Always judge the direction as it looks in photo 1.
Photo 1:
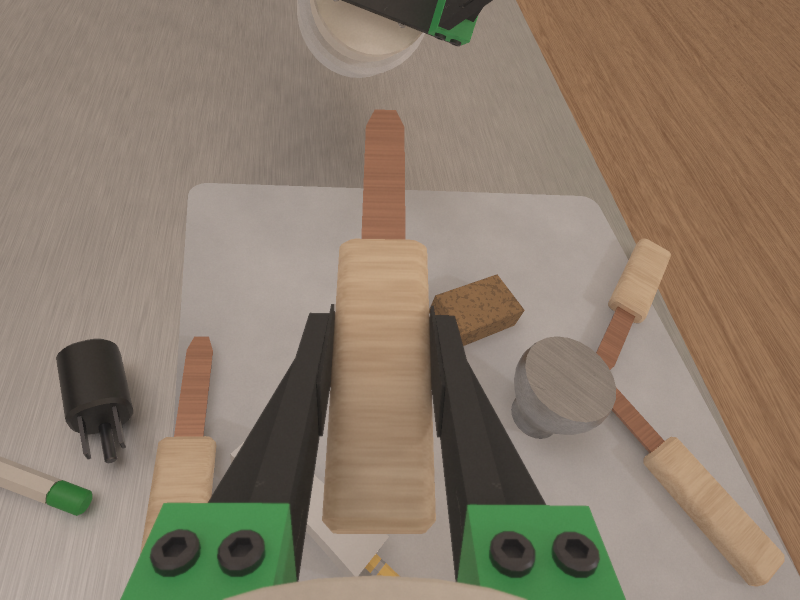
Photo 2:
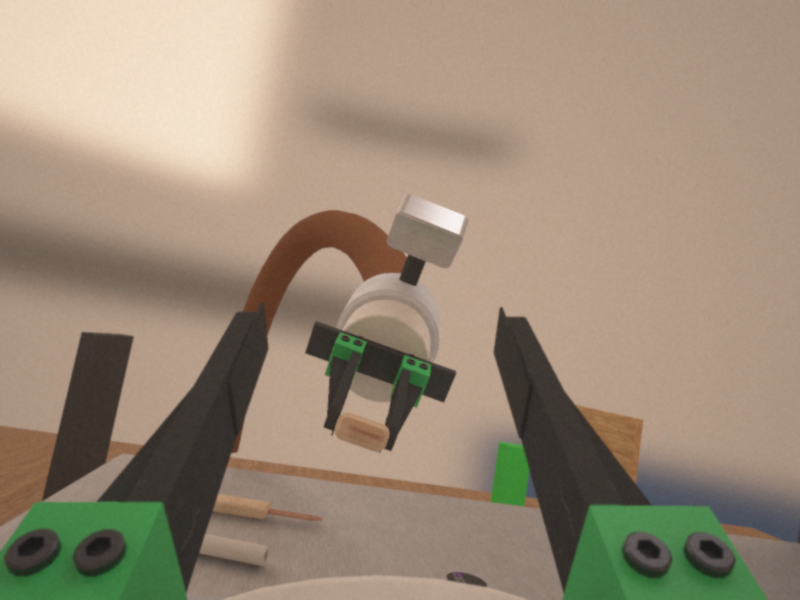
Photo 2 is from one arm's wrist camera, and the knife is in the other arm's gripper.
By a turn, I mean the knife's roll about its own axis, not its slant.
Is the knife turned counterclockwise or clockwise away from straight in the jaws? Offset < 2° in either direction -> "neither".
neither
